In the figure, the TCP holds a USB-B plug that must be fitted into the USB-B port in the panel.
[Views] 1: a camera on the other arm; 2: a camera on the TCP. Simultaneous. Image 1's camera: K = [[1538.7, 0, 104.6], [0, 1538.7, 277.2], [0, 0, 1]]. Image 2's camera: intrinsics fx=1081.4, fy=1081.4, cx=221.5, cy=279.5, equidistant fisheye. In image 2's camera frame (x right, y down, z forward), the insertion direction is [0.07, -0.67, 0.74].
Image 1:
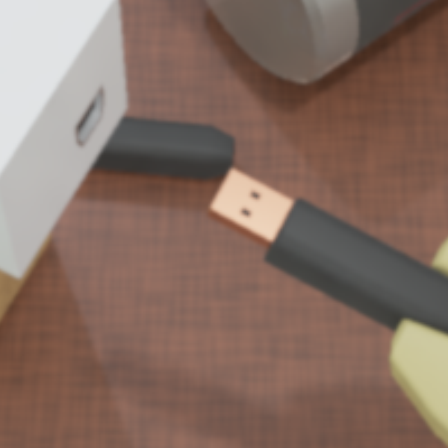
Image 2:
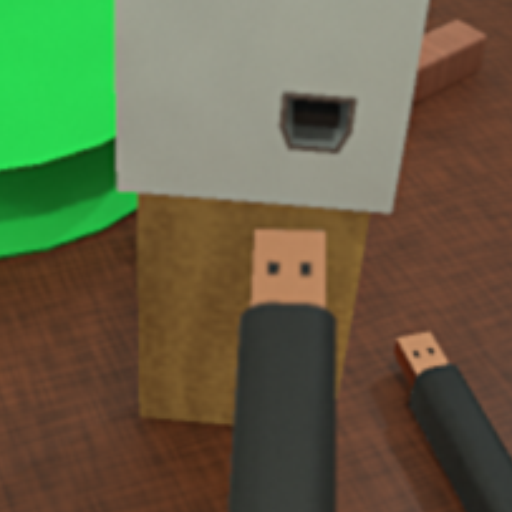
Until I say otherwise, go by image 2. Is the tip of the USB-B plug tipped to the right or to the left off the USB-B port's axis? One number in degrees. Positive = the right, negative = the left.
0
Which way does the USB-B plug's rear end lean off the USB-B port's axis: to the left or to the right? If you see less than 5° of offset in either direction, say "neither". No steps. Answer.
neither
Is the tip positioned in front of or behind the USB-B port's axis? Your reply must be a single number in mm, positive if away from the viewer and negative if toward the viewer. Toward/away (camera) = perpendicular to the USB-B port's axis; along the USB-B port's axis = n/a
-0.1
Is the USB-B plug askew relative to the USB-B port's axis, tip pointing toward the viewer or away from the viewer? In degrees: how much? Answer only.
Toward, 11°
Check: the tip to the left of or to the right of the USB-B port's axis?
Left
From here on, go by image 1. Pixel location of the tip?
[217, 195]
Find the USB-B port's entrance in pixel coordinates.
[90, 119]
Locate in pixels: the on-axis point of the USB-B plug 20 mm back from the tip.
[321, 250]
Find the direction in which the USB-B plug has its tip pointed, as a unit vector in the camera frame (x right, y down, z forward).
[-0.88, -0.48, 0.06]
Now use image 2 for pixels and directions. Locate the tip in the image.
[289, 249]
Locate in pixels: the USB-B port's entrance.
[316, 123]
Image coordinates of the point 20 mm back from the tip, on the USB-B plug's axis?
[285, 397]
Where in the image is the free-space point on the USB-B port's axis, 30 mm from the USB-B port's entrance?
[315, 270]
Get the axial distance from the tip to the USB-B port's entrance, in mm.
26.5 mm
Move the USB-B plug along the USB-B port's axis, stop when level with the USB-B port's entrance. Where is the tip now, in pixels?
[294, 122]
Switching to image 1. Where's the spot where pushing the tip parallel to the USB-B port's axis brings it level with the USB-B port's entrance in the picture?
[81, 132]
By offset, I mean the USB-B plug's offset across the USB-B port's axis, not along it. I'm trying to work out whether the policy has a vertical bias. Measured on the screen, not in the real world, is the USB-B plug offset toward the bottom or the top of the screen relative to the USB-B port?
Bottom
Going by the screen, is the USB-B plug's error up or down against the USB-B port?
The error is down on the screen.
